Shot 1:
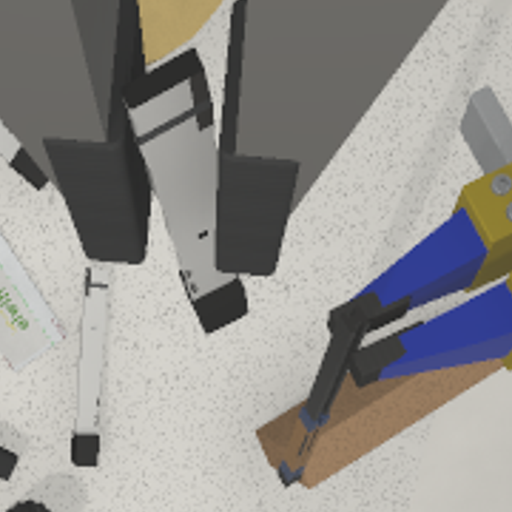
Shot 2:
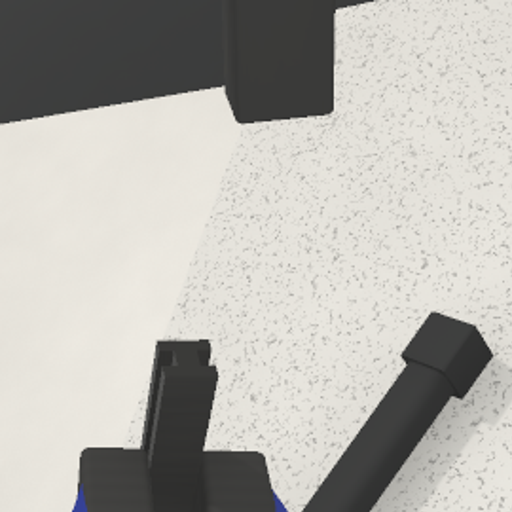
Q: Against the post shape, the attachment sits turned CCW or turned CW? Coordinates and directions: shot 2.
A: CW
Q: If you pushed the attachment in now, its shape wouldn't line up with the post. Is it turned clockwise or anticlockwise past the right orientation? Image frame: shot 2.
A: It's turned clockwise past it.
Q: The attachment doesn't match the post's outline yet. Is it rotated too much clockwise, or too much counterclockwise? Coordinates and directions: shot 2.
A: It's rotated too much clockwise.
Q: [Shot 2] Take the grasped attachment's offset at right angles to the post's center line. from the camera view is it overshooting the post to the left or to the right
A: to the right
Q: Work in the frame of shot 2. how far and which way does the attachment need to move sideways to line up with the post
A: 4.4 mm left
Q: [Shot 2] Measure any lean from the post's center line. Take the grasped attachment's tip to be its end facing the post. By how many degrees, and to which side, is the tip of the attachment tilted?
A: 12° to the right
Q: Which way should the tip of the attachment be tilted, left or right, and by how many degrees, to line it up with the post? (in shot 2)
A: Left, 12 degrees
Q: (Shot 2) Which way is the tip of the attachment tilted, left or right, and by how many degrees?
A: Right, 12 degrees
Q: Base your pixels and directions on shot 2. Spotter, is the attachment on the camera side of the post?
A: No
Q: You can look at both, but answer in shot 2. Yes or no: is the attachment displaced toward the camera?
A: No
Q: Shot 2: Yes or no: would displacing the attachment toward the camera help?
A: Yes
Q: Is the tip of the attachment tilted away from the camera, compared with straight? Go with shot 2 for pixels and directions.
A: No
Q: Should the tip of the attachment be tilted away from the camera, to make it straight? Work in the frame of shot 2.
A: Yes
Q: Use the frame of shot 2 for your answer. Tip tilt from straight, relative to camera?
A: 9° toward the camera.
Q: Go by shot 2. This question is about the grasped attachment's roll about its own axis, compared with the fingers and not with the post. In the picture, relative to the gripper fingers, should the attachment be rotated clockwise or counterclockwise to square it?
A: It should be rotated clockwise.
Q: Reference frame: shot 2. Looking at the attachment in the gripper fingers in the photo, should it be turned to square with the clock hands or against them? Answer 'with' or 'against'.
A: with
